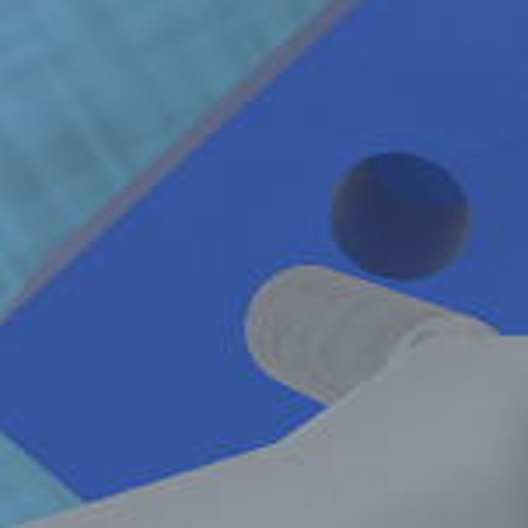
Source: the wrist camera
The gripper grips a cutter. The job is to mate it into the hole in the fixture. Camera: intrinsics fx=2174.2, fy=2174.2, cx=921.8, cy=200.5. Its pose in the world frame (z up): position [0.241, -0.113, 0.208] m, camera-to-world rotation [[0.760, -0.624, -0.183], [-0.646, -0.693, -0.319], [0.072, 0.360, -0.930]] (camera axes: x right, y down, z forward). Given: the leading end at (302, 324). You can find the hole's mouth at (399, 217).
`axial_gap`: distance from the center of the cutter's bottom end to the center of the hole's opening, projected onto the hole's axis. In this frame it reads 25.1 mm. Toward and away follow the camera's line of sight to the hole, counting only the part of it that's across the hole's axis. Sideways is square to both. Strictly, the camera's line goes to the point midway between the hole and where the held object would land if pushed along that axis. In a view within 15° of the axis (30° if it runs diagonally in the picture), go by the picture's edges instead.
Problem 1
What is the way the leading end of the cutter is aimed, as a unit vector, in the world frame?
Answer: [-0.51, 0.14, -0.85]
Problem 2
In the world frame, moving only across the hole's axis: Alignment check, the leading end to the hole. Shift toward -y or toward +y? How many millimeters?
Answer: -y, 3.1 mm
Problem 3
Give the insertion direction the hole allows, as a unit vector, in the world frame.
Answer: [0.00, 0.00, -1.00]
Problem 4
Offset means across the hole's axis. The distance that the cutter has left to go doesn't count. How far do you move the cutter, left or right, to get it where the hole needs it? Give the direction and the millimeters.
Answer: 3.8 mm right
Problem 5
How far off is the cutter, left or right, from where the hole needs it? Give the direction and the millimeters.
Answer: 3.8 mm left
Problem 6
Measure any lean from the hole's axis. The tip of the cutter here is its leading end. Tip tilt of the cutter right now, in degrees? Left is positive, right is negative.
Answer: +19.1°
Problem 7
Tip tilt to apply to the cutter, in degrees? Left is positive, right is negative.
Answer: -19.1°
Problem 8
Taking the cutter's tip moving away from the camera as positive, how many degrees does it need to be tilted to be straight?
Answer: -26.3°
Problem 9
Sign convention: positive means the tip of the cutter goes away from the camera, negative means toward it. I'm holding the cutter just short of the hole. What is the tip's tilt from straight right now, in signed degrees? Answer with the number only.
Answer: 26.3
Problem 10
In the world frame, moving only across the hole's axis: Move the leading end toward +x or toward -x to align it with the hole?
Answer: +x
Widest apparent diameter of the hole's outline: 142 px
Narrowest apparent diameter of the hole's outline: 127 px
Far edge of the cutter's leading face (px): (290, 370)
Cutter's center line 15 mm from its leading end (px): (362, 349)
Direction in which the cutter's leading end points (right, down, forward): [-0.54, -0.08, 0.84]
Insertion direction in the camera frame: [-0.07, -0.36, 0.93]
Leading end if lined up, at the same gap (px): (352, 331)
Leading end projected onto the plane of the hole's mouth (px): (355, 210)
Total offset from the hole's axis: 3.9 mm
